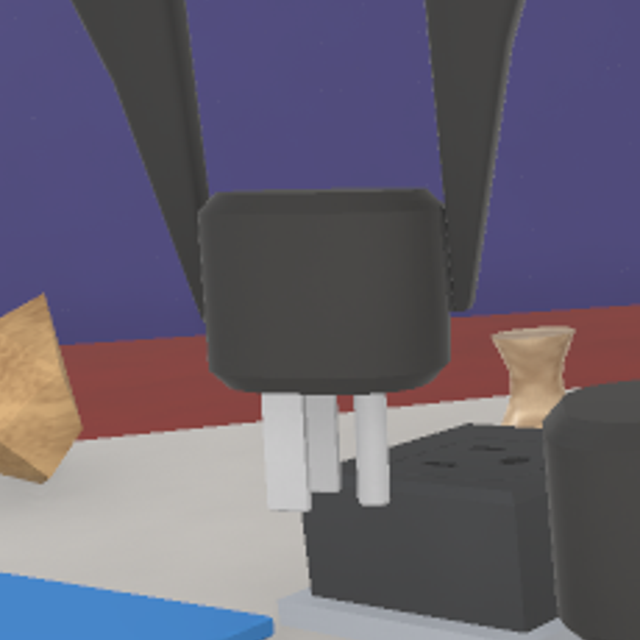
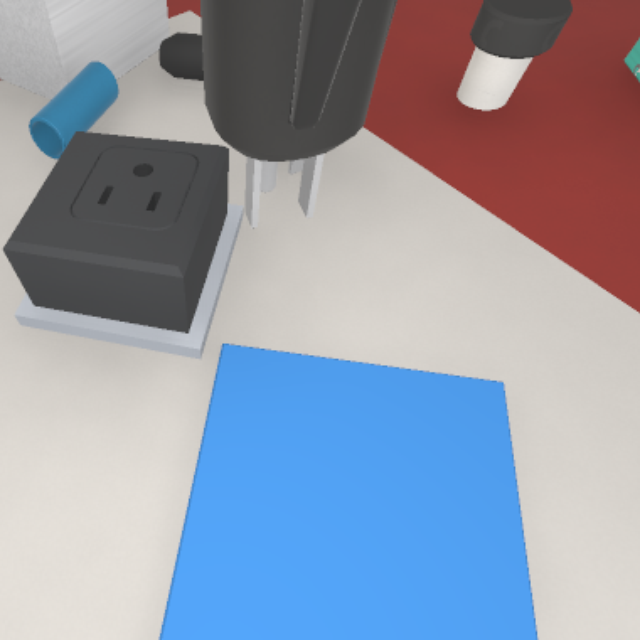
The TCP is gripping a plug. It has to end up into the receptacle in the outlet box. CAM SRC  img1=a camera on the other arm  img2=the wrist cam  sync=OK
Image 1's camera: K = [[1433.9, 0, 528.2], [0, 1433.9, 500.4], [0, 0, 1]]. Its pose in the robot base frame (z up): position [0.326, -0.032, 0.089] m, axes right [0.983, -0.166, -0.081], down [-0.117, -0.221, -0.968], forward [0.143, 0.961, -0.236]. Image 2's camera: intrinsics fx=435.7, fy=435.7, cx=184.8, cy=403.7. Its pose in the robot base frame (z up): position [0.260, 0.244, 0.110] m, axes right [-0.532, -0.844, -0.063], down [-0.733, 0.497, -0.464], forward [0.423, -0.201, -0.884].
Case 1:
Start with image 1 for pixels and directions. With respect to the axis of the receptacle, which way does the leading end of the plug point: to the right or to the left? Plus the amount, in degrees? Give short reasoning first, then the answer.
Leading end at (337, 502)
30 mm back along its center line: (327, 303)
If it were straight, that would be at (314, 304)
The difference has a component of 12.9 px to the right
At about 6.86 px/mm, that's 12.9 / 6.86 = 1.9 mm
Its upper end leans asin(1.9 / 30) = 4° that way, so its leading end points to the left
So: 4° left
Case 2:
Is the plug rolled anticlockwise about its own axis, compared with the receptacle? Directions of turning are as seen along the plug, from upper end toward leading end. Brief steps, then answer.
Across its leading end, its midline runs from (287, 500) to (389, 504)
Matched to the receptacle, that would run from (300, 495) to (377, 509)
So it's rolled about 25° anticlockwise
So: Yes
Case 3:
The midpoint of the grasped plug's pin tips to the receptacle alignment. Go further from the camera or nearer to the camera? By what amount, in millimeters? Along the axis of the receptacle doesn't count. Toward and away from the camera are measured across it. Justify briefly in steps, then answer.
Image 1: leading end at (337, 502), receptacle at (487, 458)
Image 2: leading end at (272, 202), receptacle at (136, 184)
Let g be the gap along the axis, d the offset away from image 1's camera, and s the offset to the right in image 1
s ≈ -24.5 mm
In image 1 it looks -4.6 mm out along the axis: 0.98 g + 0.2 d + 0.01 s = -4.6
In image 2 it looks 31.0 mm across the axis (right is positive): -0.95 d - 0.32 s = 31.0
Solving: g = 0.5 mm, d = -24.4 mm
So: 24.4 mm further
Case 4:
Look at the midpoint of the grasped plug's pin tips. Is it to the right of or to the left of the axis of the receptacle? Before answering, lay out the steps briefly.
Leading end at (337, 502), receptacle at (487, 458)
Gap along the axis ≈ 0.6 mm
Pushed straight in, it lands at (338, 506)
Its miss has a component of 153.2 px to the left
Scale that way ≈ 6.24 px/mm
Offset = 153.2 / 6.24 = 24.6 mm
So: Left
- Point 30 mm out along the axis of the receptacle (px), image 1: (471, 280)
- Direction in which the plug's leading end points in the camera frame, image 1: [0.02, 0.97, 0.24]
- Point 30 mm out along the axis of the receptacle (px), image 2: (110, 43)
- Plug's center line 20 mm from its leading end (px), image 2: (280, 110)
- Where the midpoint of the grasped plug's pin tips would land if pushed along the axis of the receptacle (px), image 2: (271, 204)
